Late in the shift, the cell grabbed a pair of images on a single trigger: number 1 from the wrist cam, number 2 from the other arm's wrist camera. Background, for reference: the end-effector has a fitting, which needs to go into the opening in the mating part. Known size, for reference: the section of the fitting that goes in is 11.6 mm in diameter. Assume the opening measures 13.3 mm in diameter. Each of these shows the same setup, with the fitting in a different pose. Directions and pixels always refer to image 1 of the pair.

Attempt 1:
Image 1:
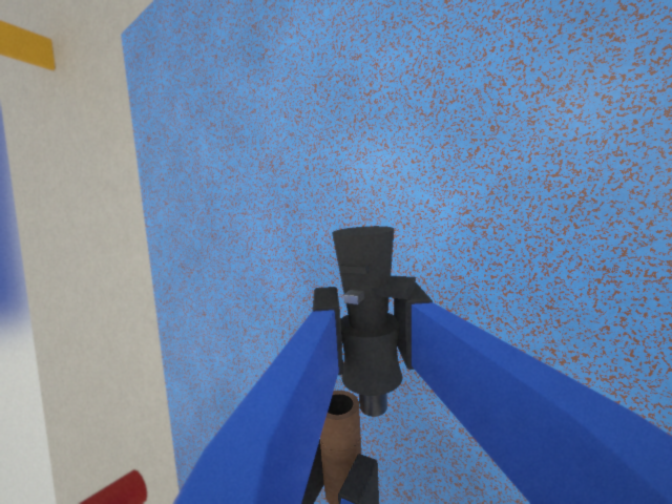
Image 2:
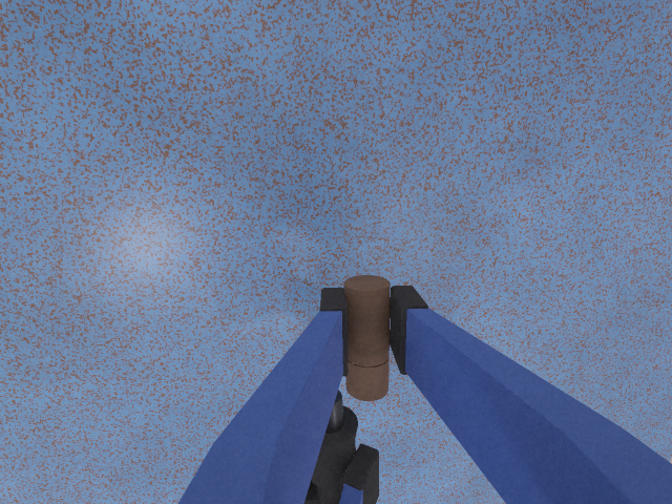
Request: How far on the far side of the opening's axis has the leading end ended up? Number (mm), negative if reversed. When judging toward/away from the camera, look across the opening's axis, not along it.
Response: -7

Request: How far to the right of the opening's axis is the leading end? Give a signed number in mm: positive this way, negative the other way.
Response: 15

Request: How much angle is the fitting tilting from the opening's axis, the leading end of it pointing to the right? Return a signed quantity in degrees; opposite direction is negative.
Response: 1
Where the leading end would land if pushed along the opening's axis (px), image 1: (373, 414)
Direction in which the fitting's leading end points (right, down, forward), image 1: [0.08, 0.98, 0.20]

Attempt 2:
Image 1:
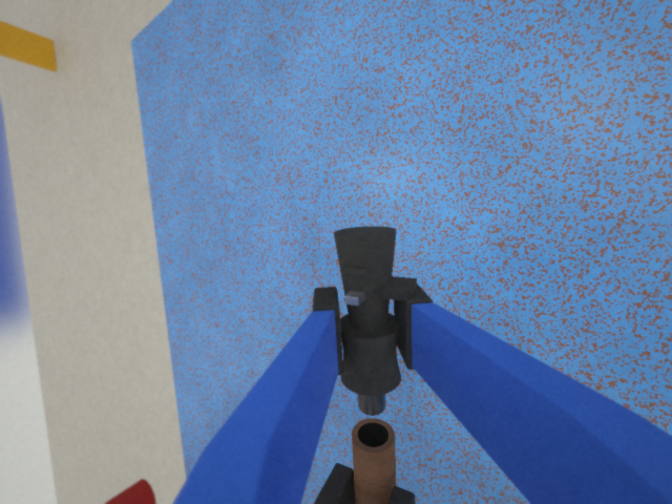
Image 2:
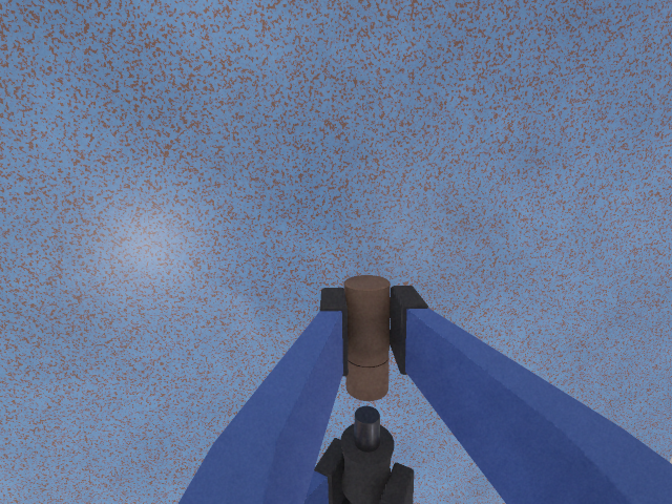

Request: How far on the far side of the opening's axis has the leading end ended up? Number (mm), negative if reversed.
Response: 0

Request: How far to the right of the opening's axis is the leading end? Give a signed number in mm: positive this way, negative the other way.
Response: 0

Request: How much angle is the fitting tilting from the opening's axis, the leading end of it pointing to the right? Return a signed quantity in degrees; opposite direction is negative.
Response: 0
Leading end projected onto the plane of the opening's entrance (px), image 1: (373, 434)
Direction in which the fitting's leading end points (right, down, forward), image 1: [0.06, 0.97, 0.23]

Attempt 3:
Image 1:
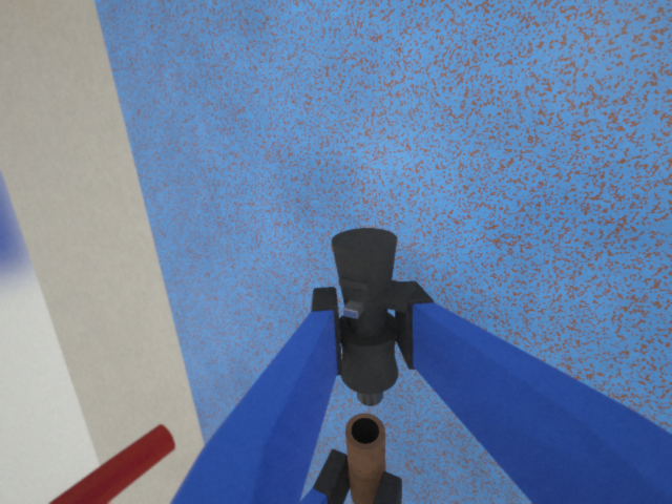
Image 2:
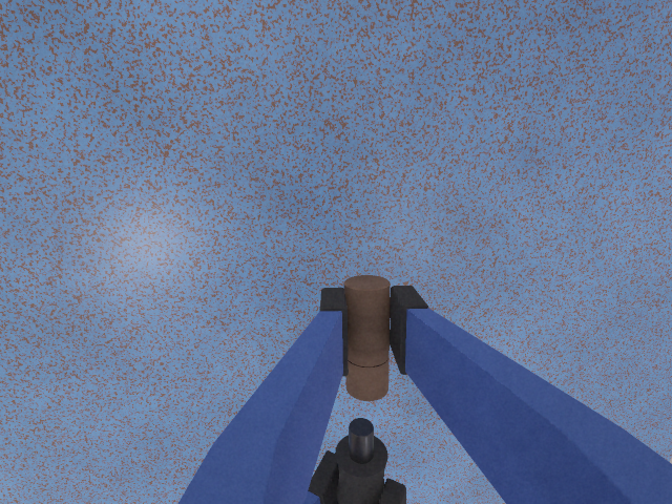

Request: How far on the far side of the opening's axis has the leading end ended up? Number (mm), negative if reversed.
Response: 0

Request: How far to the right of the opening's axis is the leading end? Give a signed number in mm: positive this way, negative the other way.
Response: 3

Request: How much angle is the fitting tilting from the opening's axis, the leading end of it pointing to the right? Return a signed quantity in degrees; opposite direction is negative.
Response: 0
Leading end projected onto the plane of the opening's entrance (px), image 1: (371, 429)
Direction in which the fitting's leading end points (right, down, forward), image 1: [0.07, 0.91, 0.40]

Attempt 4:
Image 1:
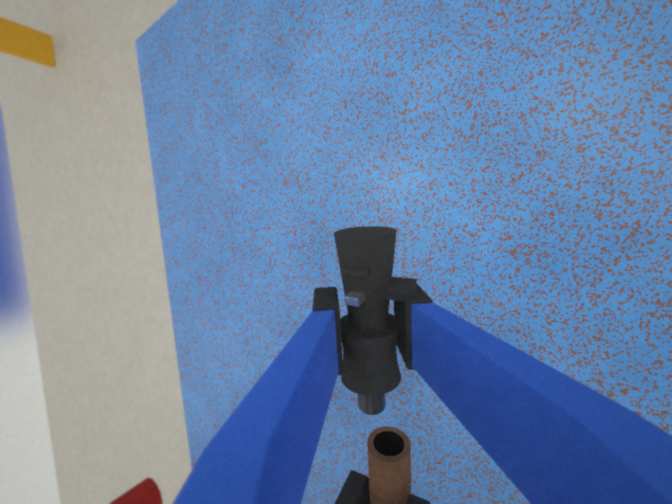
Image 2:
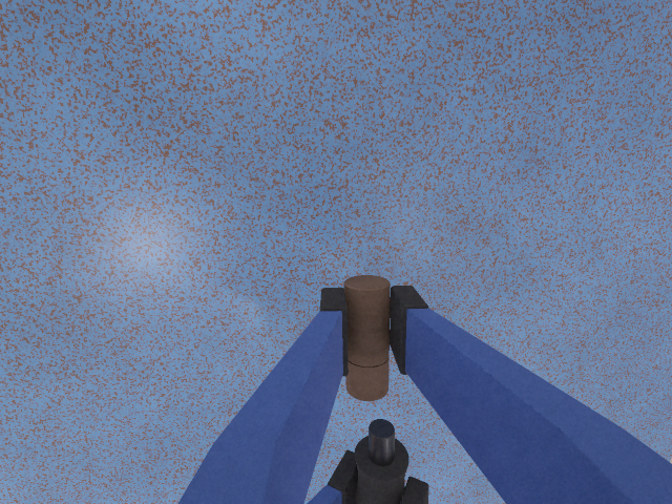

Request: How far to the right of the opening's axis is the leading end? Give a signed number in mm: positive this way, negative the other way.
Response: -7

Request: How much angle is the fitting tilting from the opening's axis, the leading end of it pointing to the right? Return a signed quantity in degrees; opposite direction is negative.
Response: 0
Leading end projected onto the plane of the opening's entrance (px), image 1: (373, 443)
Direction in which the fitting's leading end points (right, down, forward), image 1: [0.06, 0.97, 0.24]

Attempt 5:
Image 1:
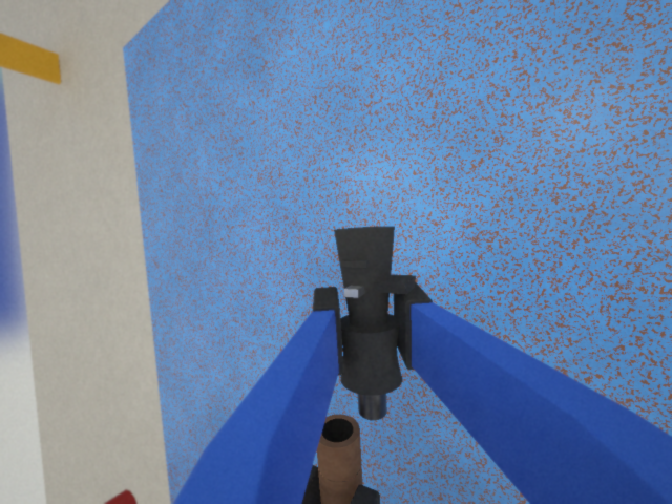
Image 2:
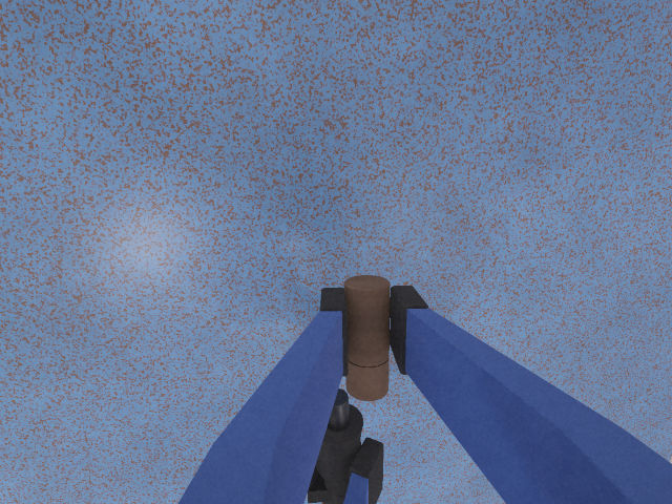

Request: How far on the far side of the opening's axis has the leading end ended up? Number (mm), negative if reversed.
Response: -1

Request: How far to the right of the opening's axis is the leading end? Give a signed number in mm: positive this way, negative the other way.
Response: 15

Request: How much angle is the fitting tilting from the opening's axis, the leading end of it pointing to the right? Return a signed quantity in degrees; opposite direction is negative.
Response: 0
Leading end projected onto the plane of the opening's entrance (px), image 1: (373, 430)
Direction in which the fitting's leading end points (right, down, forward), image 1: [0.06, 0.99, 0.11]
